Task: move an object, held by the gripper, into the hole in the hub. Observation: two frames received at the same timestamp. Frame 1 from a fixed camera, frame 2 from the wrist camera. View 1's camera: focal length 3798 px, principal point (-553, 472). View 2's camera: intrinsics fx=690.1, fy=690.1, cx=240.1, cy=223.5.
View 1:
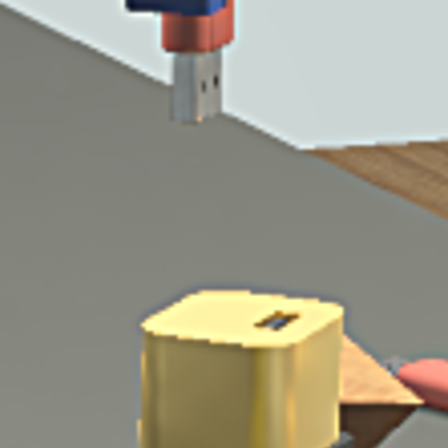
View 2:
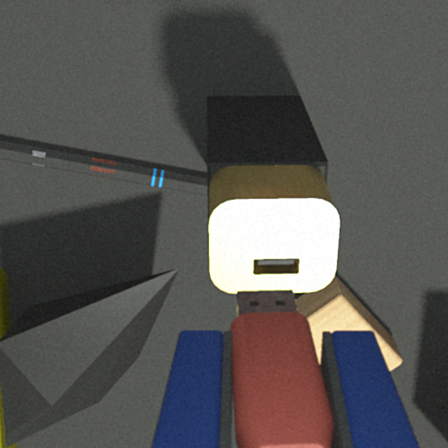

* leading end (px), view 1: (196, 116)
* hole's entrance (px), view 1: (277, 320)
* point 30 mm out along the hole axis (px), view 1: (284, 150)
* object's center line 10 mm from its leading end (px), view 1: (197, 58)
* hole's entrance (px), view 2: (276, 266)
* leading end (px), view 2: (264, 298)
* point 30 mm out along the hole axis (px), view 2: (288, 333)
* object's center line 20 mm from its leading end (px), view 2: (273, 355)
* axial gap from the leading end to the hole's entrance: 35.8 mm
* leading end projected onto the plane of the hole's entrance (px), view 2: (254, 221)
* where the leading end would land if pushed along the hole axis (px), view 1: (189, 319)
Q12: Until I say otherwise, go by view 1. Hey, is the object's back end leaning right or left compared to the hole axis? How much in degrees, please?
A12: 1° left
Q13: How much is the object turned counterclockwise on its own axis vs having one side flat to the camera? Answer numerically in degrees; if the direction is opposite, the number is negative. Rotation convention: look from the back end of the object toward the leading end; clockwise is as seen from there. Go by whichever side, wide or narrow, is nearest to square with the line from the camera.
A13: -22
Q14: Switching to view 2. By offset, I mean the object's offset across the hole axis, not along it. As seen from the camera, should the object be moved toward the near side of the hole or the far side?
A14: far
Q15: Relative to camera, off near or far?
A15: Near
